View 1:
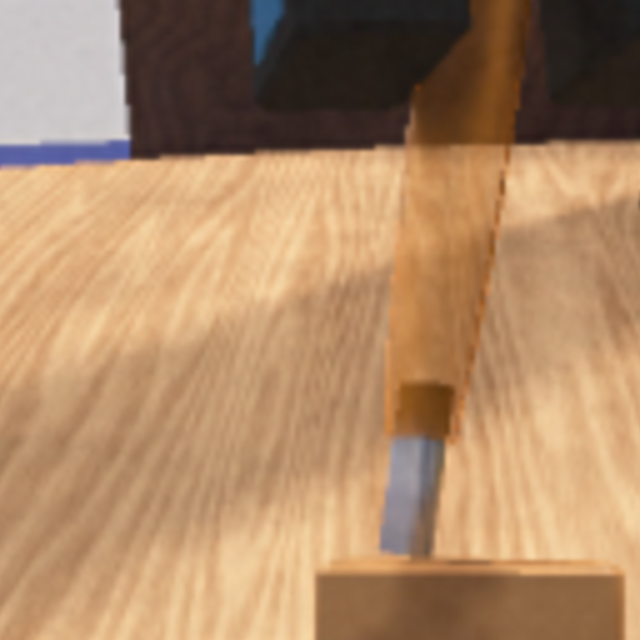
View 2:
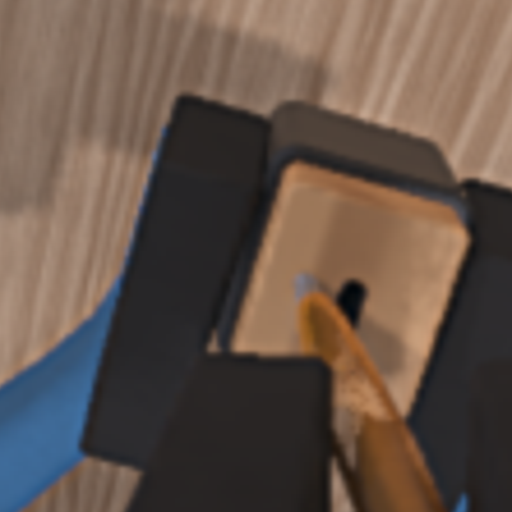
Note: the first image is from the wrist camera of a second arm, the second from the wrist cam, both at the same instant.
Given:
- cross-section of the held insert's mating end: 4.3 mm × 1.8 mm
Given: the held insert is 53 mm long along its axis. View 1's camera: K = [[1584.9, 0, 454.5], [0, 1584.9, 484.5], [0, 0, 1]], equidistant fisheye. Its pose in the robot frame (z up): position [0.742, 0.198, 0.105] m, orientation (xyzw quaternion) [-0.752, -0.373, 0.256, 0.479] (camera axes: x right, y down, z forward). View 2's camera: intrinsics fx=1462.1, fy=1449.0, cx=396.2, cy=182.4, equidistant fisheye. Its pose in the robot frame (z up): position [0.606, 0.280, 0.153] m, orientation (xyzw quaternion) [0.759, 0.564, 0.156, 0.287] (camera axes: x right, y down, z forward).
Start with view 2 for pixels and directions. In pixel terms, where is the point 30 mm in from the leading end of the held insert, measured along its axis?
(376, 457)
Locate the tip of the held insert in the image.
(307, 295)
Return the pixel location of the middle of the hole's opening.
(348, 306)
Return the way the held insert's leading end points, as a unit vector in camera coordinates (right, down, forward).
[-0.20, -0.27, 0.94]
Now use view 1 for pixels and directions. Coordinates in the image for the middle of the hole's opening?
(469, 561)
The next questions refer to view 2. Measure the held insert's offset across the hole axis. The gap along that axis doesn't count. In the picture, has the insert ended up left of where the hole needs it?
Yes
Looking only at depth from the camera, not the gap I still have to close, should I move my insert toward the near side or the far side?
Toward the far side.
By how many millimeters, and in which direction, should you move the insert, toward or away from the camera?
1.5 mm away from the camera
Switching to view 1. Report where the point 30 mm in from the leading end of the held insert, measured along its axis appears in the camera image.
(473, 26)
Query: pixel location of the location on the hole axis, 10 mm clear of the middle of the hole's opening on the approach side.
(471, 378)
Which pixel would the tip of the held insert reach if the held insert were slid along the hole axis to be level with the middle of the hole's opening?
(404, 560)
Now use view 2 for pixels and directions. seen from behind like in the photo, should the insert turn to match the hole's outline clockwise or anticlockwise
clockwise
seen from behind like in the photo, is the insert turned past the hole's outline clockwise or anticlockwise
anticlockwise
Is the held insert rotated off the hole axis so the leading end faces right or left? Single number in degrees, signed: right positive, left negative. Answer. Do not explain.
-6
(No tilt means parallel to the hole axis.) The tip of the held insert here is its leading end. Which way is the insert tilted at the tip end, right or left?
Left
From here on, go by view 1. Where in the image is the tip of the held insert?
(404, 554)
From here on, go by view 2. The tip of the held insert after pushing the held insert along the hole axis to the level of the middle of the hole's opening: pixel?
(307, 294)
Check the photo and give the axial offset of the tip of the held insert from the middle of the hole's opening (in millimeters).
0.3 mm
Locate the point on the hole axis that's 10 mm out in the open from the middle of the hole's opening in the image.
(356, 348)
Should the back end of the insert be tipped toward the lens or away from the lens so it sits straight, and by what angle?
Toward the lens, 3°
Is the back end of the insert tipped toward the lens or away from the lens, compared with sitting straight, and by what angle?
Away from the lens, 3°
